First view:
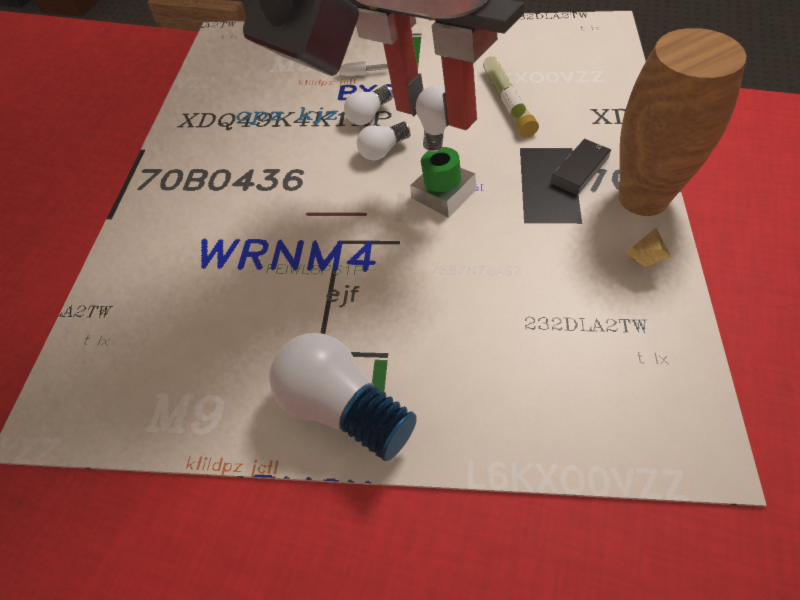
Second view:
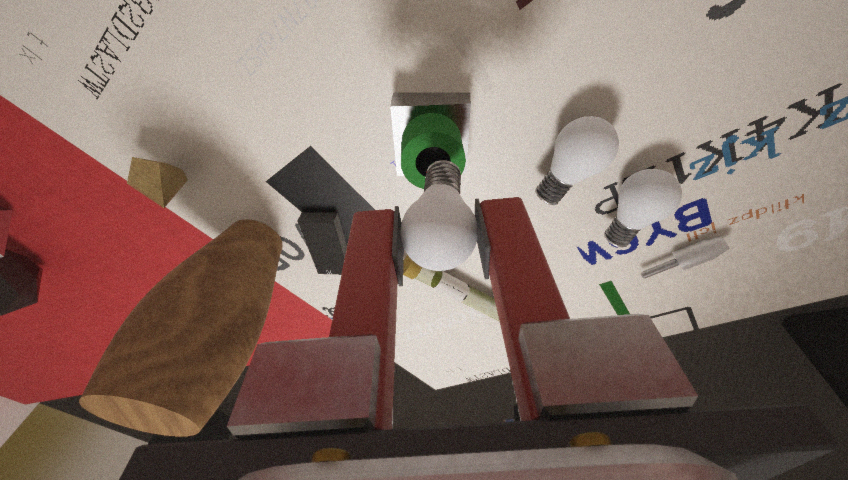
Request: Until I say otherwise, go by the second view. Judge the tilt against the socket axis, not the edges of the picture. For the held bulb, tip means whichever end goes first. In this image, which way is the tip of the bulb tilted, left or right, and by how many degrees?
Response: Right, 7 degrees

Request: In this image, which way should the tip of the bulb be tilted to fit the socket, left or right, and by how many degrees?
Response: Left, 7 degrees

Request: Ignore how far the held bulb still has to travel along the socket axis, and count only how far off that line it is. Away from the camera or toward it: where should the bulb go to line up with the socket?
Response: Away from it

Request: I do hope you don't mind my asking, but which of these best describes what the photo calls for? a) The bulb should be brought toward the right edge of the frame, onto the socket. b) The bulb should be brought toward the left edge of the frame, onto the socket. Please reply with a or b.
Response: b

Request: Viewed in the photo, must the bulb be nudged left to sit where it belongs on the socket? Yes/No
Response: Yes

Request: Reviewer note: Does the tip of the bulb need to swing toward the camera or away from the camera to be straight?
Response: The tip needs to swing 8° away from the camera.

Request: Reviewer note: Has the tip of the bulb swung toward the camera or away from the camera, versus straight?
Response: The tip has swung 8° toward the camera.

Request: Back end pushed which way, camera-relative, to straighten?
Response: Toward the camera.
